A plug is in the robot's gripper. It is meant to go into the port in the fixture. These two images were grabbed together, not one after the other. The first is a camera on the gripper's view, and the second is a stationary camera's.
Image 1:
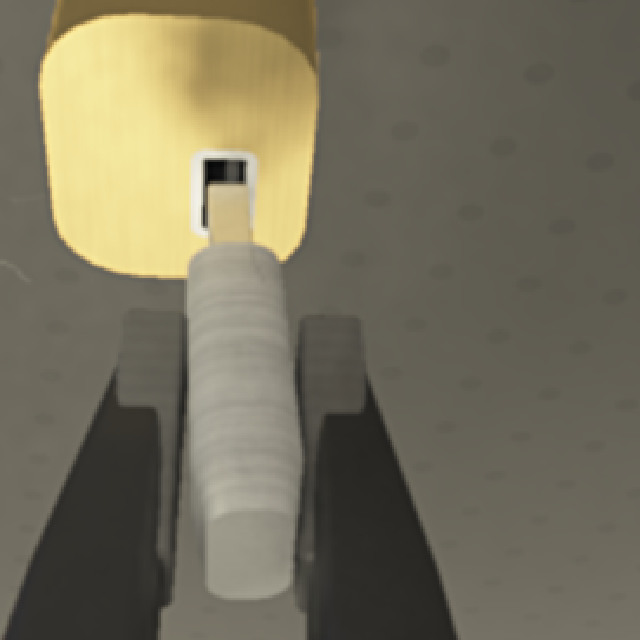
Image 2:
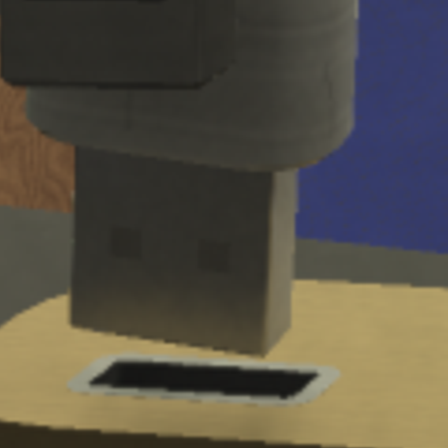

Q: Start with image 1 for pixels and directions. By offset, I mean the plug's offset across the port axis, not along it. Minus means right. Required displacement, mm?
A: 1 mm
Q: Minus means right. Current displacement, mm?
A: -1 mm
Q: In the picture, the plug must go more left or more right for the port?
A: More left
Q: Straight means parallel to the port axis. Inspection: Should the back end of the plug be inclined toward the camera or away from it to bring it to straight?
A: The back end should be inclined 6° away from the camera.
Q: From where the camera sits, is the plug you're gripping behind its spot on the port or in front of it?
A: Behind
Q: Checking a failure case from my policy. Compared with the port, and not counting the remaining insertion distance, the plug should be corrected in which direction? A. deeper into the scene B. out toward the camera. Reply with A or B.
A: B
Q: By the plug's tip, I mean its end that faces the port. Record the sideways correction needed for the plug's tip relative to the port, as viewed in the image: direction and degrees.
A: Right, 5°
